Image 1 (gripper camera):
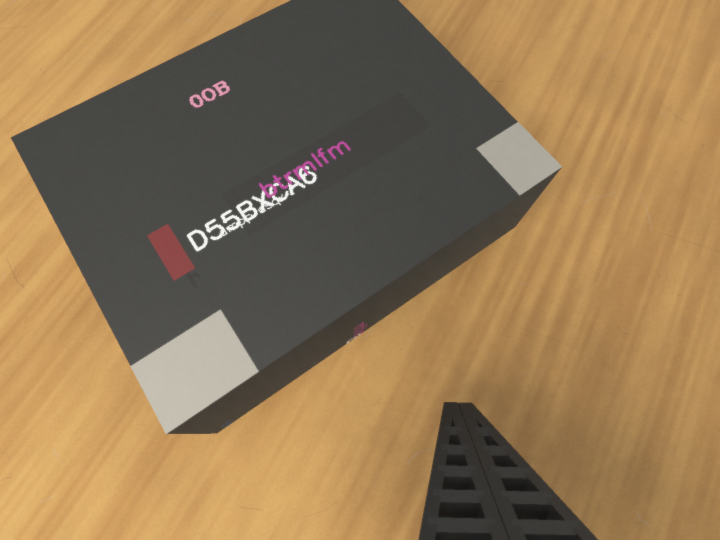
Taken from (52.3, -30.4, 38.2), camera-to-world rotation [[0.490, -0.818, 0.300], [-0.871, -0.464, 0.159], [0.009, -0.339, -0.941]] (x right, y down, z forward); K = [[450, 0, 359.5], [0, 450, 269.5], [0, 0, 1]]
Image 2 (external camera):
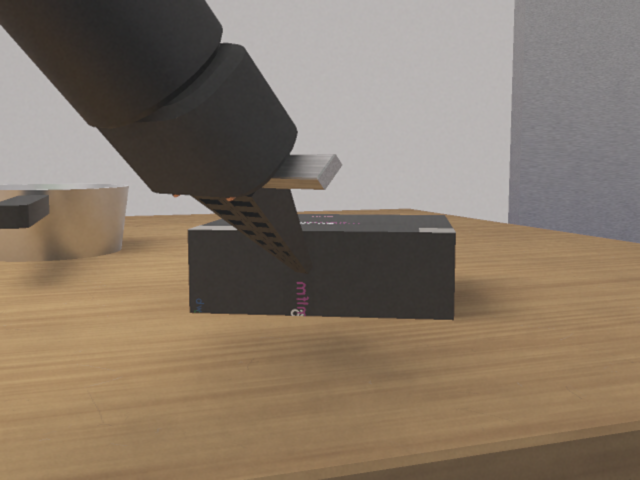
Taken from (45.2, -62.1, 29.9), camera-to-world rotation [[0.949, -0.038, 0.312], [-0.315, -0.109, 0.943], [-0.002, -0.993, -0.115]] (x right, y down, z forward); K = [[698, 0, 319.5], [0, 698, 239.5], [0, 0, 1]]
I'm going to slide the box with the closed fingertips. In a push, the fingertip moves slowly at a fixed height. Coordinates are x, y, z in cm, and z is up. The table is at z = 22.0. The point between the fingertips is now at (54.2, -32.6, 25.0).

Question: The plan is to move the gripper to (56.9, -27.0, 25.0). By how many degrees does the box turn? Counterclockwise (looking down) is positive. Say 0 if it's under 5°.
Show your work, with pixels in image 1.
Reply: The push goes from (457, 408) to (335, 242).
In image 1, it goes mostly up.
The center of mass is at (293, 187). Projected to the push's height, it's at (290, 175).
The push's line passes through the center of mass.
Pushing up, through the center of mass, slides it with almost no turn.
Answer: 0
